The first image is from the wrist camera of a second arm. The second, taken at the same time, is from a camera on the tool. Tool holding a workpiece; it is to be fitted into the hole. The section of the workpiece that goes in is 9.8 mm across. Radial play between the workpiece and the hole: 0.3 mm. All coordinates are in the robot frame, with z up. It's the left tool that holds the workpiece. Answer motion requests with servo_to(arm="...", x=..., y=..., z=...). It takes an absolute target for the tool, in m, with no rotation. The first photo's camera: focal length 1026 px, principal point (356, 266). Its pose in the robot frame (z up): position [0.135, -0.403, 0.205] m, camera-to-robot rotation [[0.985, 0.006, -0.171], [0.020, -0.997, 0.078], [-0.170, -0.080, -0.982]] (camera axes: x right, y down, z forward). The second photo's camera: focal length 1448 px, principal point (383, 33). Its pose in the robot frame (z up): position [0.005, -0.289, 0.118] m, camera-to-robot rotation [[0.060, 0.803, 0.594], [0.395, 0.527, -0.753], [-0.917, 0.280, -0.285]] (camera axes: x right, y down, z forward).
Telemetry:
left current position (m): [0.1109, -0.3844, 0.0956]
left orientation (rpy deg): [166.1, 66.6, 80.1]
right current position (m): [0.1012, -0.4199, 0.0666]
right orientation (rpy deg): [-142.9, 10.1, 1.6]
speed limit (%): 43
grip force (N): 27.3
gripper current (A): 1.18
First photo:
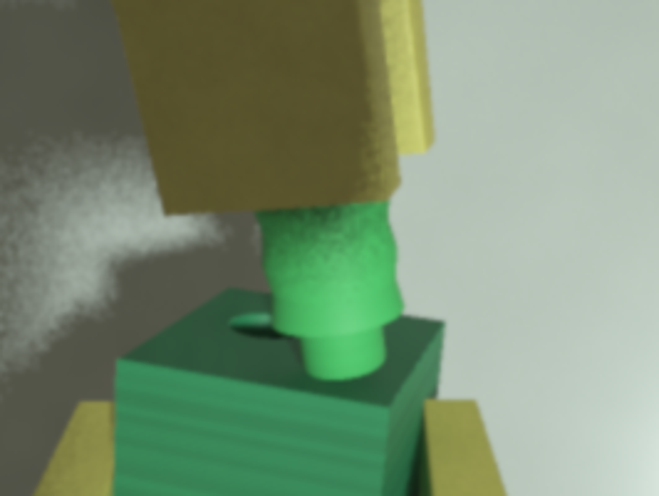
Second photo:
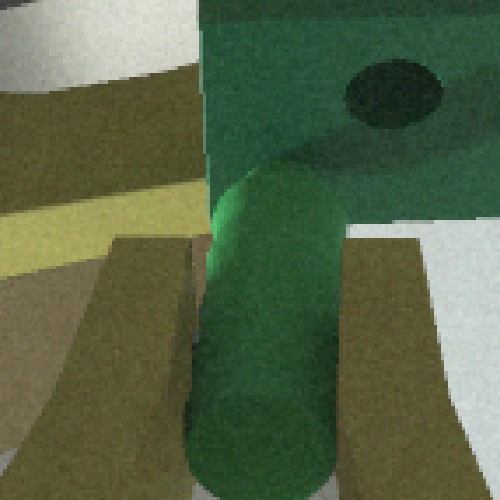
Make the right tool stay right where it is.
servo_to(arm="right", x=0.1012, y=-0.4199, z=0.0666)
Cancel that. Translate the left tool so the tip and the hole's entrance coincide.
servo_to(arm="left", x=0.0985, y=-0.3800, z=0.0835)
